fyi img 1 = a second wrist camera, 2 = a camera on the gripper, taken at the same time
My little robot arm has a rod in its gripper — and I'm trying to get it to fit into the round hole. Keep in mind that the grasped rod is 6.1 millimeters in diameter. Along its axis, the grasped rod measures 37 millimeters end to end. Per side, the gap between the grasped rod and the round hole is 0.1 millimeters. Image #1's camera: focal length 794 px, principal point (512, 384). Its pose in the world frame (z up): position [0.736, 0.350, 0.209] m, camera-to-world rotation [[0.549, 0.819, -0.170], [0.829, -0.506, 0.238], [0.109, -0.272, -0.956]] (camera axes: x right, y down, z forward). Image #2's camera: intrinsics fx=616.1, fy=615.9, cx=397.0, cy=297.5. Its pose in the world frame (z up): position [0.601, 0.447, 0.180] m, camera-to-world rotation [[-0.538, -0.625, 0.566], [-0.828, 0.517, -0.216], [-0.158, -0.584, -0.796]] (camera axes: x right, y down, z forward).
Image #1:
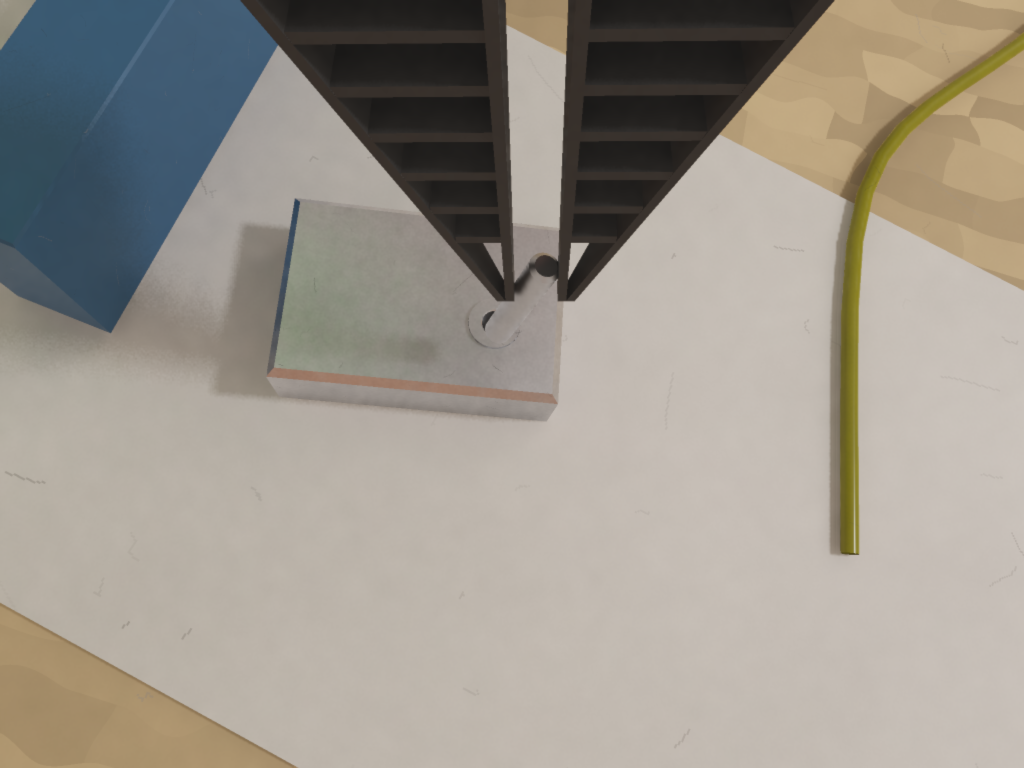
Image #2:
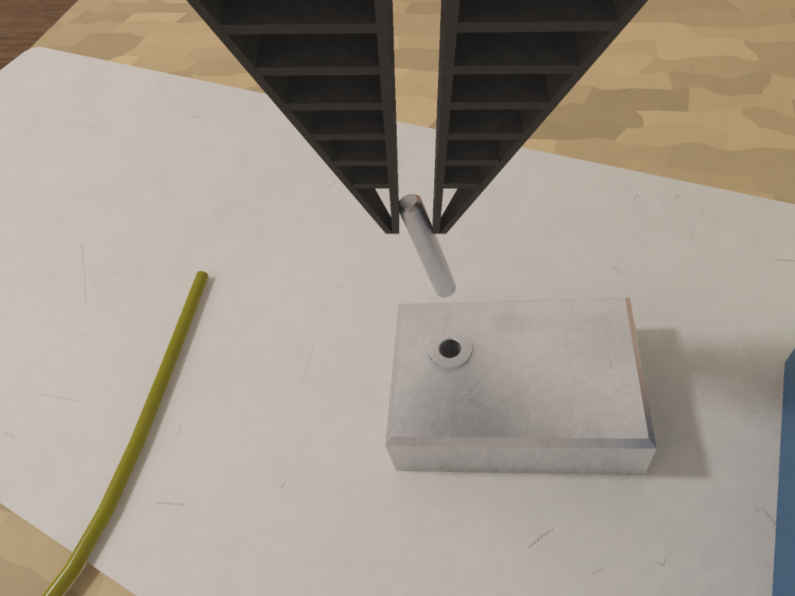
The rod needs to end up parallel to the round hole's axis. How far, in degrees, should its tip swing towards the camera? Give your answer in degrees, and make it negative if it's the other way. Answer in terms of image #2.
-1
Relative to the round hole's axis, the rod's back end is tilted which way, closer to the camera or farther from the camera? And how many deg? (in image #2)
Farther, 1°
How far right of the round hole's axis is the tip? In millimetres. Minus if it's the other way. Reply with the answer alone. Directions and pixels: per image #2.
1.7
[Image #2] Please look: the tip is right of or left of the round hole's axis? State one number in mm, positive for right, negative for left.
1.7
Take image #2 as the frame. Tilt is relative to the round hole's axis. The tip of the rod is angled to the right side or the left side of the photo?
It is angled to the right side.
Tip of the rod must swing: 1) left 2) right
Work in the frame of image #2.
1
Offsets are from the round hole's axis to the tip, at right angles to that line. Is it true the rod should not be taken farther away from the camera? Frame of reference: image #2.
Yes
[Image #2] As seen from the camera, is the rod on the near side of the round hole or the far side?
far
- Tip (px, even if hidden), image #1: (497, 331)
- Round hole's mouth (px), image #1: (494, 322)
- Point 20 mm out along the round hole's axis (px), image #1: (502, 292)
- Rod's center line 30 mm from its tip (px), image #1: (535, 280)
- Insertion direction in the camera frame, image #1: [-0.11, 0.27, 0.96]
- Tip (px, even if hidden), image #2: (446, 290)
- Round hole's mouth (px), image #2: (450, 347)
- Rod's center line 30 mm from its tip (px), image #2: (416, 220)
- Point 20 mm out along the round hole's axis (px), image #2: (443, 309)
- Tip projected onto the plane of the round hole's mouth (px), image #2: (451, 323)
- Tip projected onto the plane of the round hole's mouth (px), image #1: (490, 355)
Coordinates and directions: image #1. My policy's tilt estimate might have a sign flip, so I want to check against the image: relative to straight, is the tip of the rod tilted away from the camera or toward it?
The tip is tilted toward the camera.
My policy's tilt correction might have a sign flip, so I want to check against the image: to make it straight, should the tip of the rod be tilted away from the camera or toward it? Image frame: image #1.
The tip should be tilted away from the camera.
